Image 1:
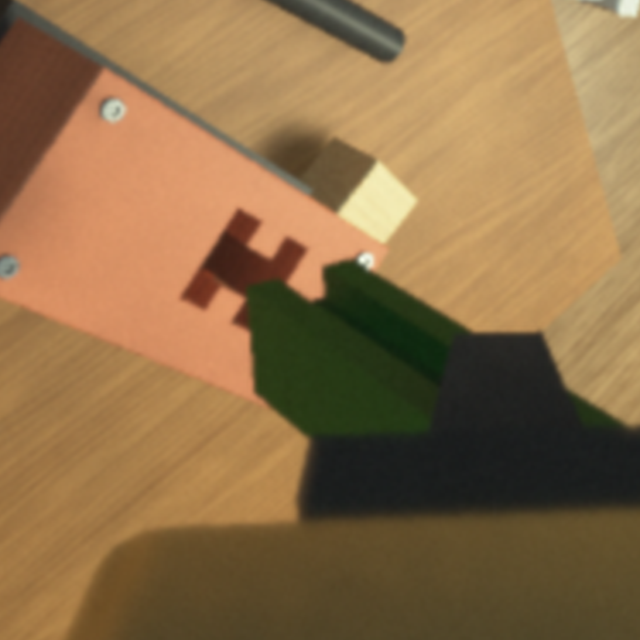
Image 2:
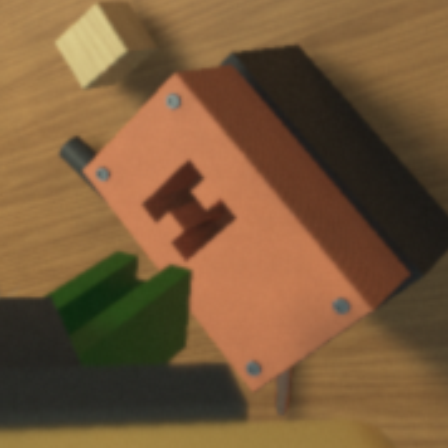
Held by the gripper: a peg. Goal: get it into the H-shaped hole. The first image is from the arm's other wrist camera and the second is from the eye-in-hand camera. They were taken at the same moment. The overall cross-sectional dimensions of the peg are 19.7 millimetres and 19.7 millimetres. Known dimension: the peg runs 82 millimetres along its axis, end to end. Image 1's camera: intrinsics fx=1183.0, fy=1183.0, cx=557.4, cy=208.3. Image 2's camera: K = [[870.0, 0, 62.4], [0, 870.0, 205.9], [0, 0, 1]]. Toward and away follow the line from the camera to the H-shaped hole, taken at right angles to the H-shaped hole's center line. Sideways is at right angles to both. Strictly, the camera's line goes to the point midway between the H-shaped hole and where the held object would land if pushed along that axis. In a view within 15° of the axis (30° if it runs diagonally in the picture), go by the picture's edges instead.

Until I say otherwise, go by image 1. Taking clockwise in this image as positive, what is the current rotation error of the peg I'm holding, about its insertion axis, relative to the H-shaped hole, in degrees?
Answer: -40°
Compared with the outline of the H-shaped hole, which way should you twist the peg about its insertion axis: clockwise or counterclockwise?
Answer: Twist it clockwise.
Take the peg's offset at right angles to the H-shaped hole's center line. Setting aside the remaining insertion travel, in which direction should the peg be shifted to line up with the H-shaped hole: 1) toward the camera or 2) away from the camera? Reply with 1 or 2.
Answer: 2
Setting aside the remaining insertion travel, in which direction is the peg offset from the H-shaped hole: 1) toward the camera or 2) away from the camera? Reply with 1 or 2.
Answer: 1
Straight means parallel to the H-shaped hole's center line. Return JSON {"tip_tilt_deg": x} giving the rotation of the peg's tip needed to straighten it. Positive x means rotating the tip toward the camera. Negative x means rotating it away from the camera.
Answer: {"tip_tilt_deg": 5}
